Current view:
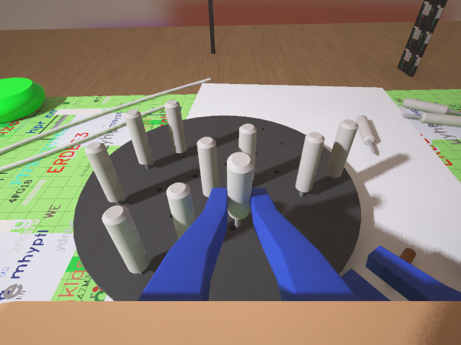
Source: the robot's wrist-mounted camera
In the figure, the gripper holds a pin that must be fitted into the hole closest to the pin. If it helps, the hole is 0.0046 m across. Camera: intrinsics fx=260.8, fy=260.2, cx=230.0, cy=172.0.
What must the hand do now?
Swing the pin's top 13° farther from the camera, pivoting on its tip. Shift the pin 3 mm left and 7 mm farther from the camera. Then push it straight in.
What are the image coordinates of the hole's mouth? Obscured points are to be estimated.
[232, 228]
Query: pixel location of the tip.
[237, 227]
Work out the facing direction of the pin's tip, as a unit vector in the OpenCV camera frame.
[0.00, 0.59, 0.81]
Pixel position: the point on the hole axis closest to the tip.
[231, 219]
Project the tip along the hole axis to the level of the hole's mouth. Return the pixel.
[237, 236]
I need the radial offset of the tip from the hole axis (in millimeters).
7 mm
